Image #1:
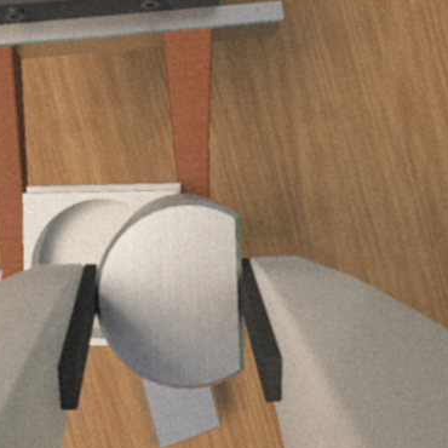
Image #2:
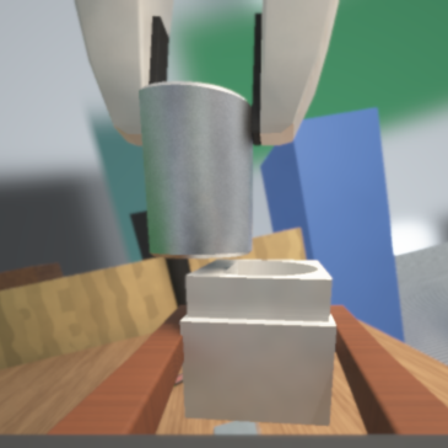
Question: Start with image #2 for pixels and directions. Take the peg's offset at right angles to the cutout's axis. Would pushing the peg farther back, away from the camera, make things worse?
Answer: Yes

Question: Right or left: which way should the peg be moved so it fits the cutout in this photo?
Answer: right

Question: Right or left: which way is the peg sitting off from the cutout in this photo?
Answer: left
